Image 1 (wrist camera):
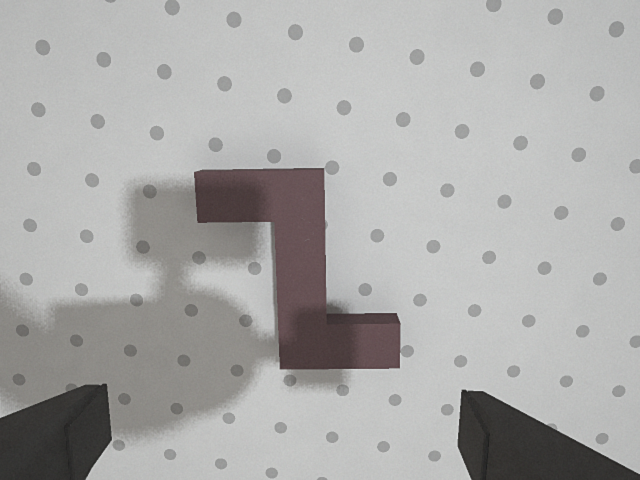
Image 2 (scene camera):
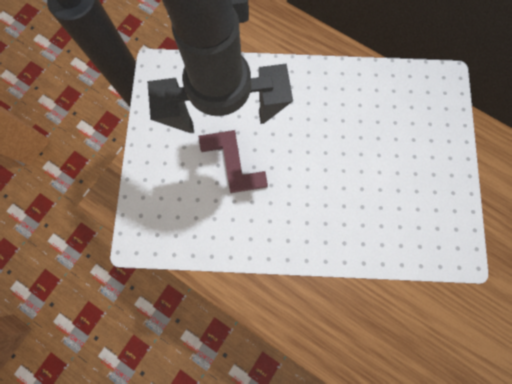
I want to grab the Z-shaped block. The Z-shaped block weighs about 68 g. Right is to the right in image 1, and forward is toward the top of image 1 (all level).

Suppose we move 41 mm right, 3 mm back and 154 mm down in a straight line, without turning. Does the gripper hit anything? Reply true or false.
true
